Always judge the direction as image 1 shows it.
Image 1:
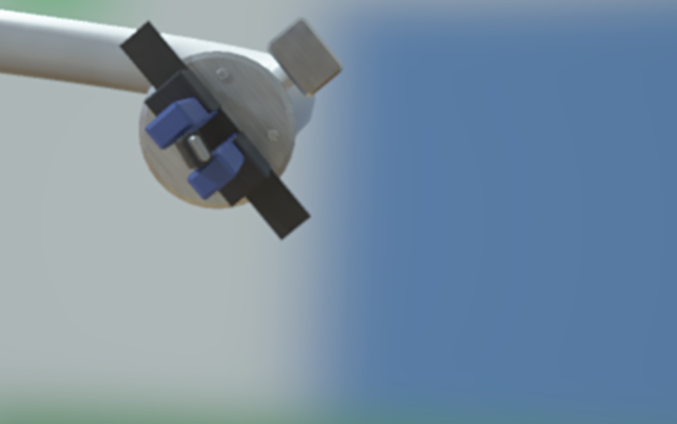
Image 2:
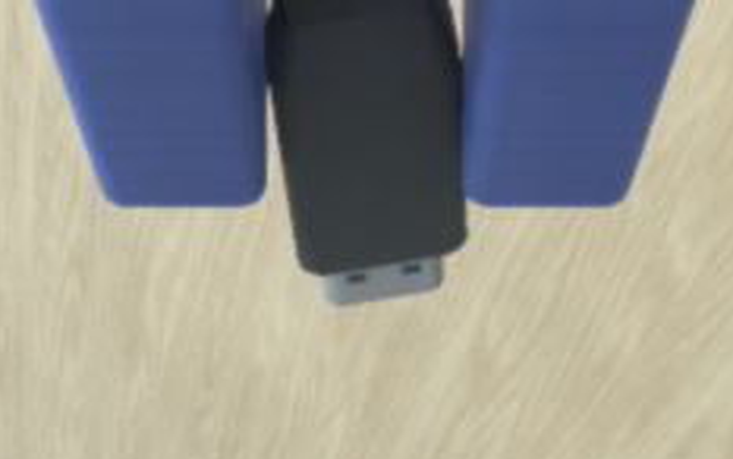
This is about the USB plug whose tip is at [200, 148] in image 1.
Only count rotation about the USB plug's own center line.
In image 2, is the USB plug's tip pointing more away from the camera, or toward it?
Away
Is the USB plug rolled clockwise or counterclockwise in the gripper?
Clockwise
